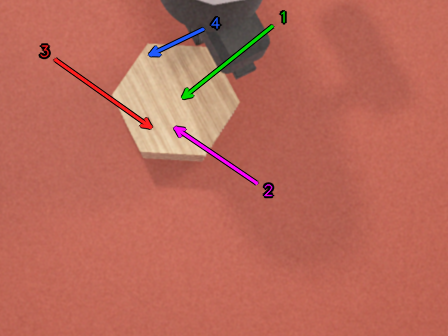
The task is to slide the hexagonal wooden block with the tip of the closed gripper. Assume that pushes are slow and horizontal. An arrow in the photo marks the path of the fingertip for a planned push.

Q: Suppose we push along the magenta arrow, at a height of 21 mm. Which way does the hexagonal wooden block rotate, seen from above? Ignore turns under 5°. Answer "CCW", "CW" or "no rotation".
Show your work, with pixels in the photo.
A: The push goes from (256, 183) to (175, 128).
In the photo, it goes mostly left.
The center of mass is at (175, 104).
The push's line passes below the center of mass.
Pushing left, below the center of mass, turns it clockwise.
Answer: CW
